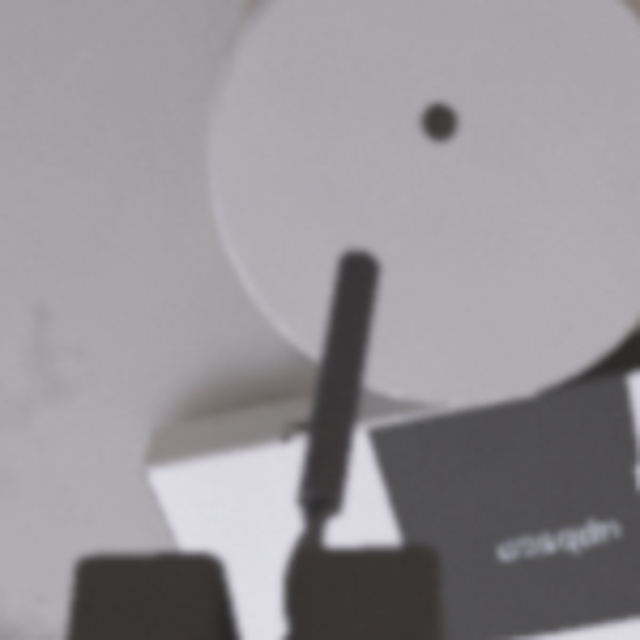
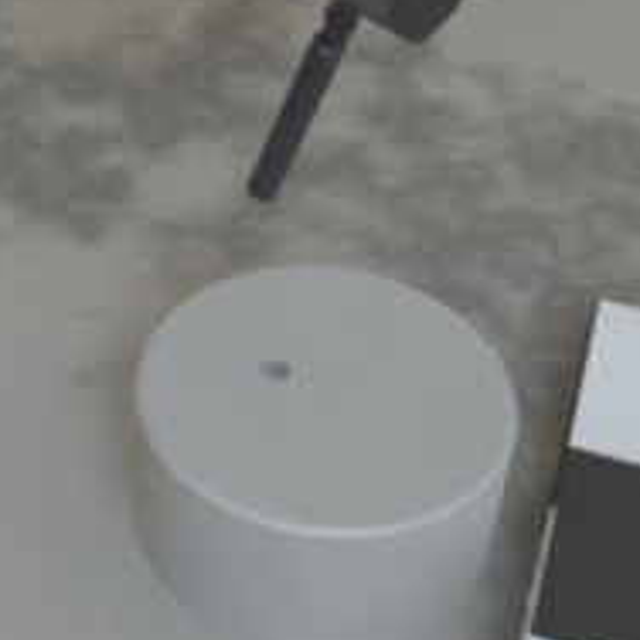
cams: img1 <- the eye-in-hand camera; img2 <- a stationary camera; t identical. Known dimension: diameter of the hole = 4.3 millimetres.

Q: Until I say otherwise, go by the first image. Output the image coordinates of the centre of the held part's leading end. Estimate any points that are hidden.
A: (360, 263)

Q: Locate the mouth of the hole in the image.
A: (439, 122)

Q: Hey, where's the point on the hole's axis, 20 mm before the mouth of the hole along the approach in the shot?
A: (439, 196)

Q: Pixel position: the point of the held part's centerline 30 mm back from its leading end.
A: (316, 521)

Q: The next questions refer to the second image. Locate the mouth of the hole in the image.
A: (275, 370)

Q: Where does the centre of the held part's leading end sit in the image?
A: (261, 191)

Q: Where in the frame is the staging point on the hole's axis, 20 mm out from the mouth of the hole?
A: (285, 266)

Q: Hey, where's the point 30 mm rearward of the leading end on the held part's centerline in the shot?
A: (334, 32)

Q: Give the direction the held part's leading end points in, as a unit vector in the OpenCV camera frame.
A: [-0.23, 0.58, 0.78]

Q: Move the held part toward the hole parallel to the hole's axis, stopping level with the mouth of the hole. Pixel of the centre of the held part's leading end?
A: (245, 397)

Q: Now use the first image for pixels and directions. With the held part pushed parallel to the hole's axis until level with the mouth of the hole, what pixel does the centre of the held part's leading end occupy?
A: (373, 114)

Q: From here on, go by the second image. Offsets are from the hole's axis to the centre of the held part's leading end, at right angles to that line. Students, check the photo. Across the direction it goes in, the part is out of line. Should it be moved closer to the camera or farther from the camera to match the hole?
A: Farther

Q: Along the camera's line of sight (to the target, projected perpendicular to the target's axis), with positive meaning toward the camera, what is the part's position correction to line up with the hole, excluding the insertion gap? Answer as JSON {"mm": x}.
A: {"mm": -6.2}

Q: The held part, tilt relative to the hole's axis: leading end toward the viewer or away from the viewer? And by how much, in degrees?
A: away, 13.6 degrees

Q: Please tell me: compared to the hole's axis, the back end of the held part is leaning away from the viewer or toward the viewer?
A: toward

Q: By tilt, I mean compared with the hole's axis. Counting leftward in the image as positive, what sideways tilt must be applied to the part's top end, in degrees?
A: 13.4°

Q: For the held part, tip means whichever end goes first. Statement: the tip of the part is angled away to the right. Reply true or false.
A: false
